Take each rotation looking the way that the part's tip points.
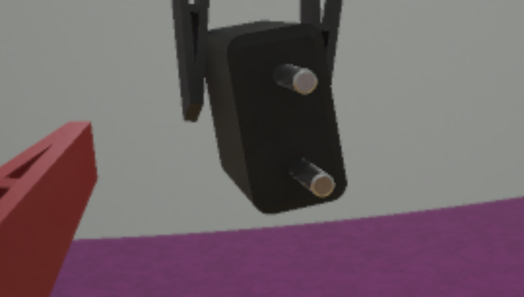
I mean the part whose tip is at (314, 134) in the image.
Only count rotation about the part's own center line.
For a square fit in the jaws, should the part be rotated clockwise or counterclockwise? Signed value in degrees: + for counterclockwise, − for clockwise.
+17
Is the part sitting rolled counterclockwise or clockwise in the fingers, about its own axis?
clockwise
